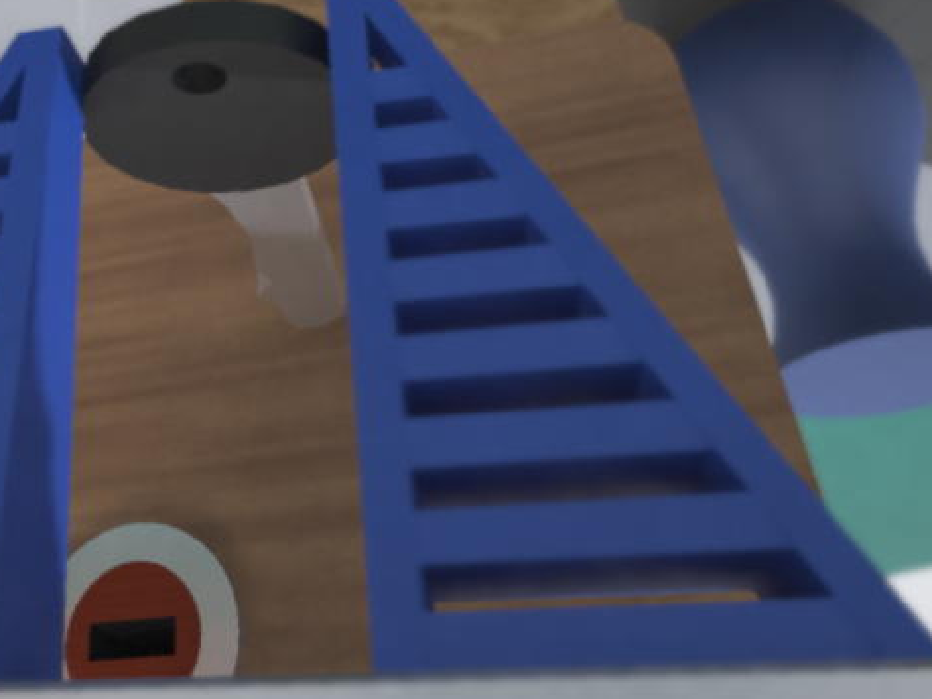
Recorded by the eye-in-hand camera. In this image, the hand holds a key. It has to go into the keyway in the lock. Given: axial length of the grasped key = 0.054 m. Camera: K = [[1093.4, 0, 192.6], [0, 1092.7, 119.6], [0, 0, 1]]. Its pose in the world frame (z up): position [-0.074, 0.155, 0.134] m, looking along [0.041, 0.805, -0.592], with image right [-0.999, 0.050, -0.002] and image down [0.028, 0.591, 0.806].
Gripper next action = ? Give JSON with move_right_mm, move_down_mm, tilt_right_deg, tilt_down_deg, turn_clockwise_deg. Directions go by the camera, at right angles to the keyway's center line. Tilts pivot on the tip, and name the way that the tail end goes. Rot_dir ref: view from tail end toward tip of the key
{"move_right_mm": -20.3, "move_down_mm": 31.1, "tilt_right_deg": -7, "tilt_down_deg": -3, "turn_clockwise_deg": -1}

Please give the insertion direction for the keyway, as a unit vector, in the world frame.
[-0.32, 0.95, 0.00]

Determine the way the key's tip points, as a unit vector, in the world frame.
[-0.20, 0.98, -0.06]

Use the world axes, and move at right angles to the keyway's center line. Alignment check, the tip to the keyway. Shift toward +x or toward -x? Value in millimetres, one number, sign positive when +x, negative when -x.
19.2

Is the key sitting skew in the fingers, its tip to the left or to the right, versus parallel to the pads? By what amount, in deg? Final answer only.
0 deg

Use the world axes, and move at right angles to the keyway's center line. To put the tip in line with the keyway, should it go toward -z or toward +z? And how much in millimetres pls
+z, 31.2 mm
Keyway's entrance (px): (132, 638)
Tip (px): (308, 315)
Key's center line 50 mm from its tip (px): (197, 53)
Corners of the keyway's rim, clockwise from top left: (89, 623), (176, 615), (176, 655), (87, 661)
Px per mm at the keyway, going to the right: 9.3
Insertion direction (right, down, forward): [0.37, 0.55, 0.75]
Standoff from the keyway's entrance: 0.4 mm
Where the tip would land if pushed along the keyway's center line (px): (309, 317)
